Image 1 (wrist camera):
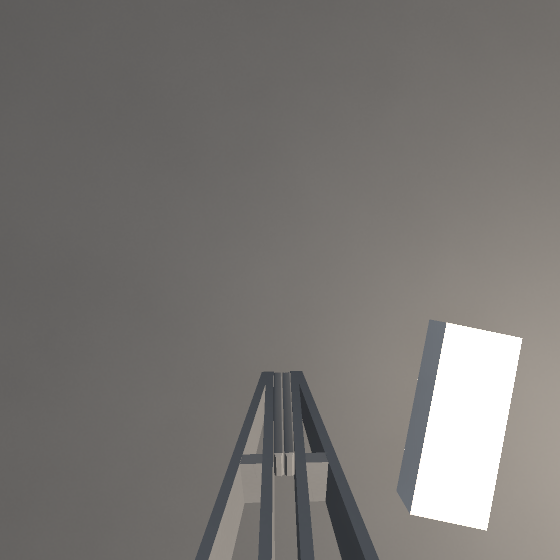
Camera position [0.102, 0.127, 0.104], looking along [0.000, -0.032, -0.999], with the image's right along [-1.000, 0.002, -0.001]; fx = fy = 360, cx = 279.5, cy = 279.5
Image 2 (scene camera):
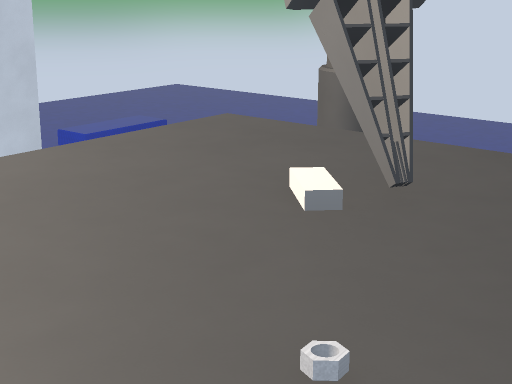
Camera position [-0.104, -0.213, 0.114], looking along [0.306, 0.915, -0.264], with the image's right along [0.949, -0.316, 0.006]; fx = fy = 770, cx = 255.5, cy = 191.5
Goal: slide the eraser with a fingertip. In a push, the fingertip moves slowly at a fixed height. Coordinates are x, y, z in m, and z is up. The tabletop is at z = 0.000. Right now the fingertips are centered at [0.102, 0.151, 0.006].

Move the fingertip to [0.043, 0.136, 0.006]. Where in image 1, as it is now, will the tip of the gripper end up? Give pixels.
[496, 327]

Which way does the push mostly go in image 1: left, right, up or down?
right

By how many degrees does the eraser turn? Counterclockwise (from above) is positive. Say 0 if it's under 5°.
-39

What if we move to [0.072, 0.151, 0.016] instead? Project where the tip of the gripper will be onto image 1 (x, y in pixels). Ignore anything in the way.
[404, 391]

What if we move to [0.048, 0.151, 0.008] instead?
[483, 383]

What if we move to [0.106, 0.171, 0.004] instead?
[265, 453]

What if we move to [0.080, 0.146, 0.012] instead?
[367, 369]
